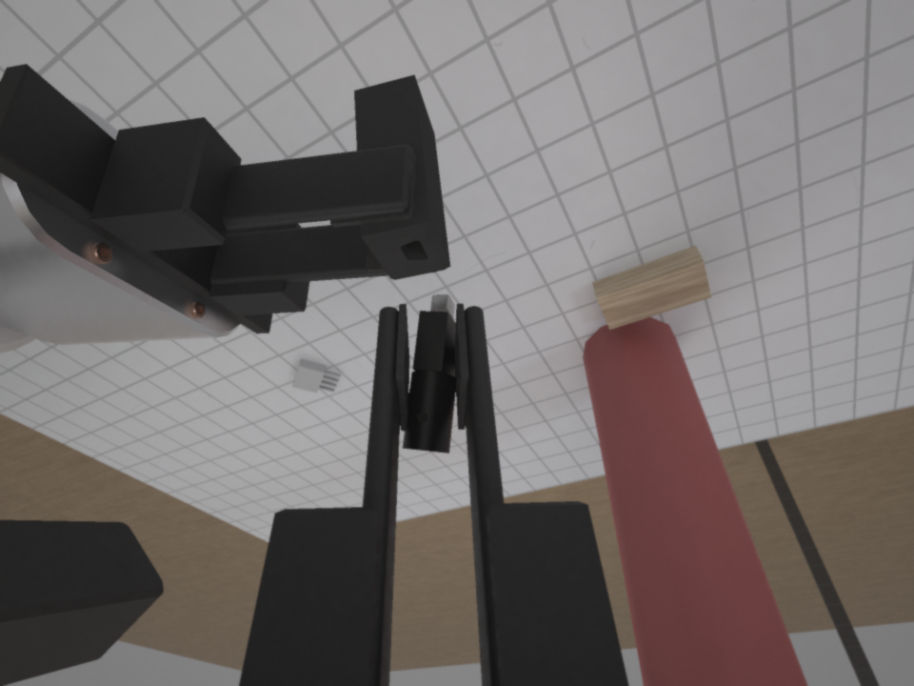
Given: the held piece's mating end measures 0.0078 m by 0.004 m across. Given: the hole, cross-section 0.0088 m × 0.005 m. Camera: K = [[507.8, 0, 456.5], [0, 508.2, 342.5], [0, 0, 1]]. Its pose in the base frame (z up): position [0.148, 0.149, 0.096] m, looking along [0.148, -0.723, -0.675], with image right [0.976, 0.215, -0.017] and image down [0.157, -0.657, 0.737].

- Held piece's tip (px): (443,299)
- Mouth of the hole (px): (414,251)
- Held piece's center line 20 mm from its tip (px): (433,388)
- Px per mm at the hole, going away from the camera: 2.3
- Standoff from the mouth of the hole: 15 mm
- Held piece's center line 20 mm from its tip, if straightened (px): (453,385)
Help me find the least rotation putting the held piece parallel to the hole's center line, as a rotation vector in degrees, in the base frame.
[-11, 9, 5]
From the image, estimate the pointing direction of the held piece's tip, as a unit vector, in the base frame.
[-0.02, 0.51, -0.86]
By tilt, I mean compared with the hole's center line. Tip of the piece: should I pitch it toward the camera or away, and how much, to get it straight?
Away, 9°
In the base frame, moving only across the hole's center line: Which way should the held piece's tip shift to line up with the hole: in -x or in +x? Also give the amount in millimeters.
5 mm -x
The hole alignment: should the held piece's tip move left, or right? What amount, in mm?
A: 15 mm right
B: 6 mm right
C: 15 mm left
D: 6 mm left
D
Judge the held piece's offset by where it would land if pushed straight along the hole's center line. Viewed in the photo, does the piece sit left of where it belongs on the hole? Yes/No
No
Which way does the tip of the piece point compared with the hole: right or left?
Right
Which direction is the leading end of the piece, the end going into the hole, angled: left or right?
right
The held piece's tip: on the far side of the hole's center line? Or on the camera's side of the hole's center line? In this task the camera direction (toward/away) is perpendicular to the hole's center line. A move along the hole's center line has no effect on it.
Camera's side
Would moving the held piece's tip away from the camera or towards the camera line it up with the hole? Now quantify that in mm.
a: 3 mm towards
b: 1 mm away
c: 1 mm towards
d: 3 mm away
d
